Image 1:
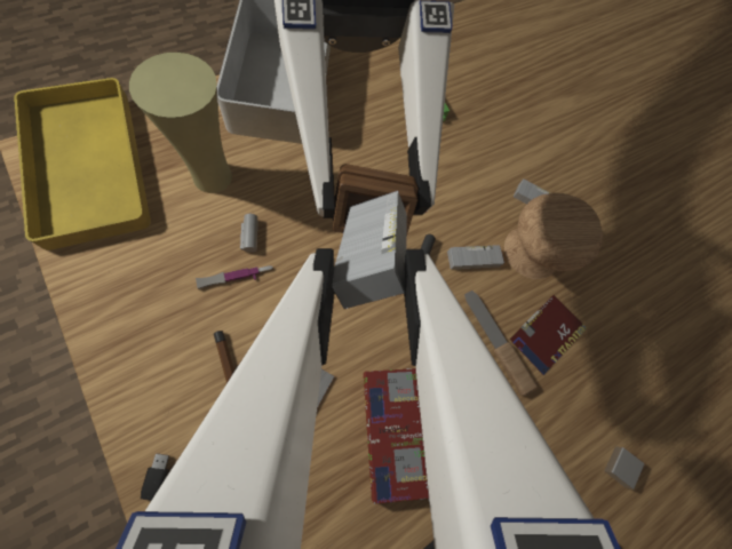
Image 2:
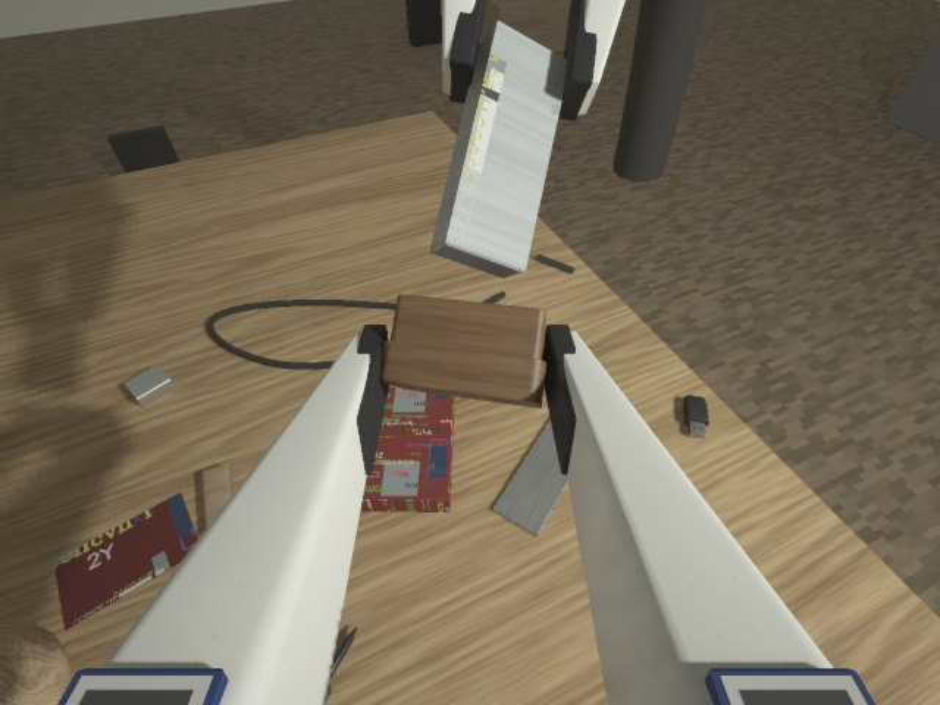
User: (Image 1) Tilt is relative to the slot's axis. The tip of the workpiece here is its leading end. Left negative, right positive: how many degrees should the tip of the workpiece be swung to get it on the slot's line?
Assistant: -4°

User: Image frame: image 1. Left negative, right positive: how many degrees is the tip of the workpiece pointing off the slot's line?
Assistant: 4°

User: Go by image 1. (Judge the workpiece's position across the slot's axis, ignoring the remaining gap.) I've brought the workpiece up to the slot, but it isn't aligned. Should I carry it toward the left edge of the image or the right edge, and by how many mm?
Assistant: The left edge, 2.4 mm

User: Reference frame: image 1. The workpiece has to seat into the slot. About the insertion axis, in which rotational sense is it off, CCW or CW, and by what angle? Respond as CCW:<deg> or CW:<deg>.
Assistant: CCW:33

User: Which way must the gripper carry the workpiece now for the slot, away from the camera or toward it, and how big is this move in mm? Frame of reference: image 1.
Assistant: Away from the camera, 9.0 mm.

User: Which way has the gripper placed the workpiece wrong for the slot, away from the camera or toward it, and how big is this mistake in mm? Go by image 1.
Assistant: Toward the camera, 9.0 mm.

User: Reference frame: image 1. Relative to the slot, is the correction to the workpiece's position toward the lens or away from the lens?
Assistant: Away from the lens

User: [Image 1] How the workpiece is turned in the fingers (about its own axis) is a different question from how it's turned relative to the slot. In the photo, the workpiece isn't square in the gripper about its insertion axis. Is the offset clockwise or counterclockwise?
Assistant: Counterclockwise
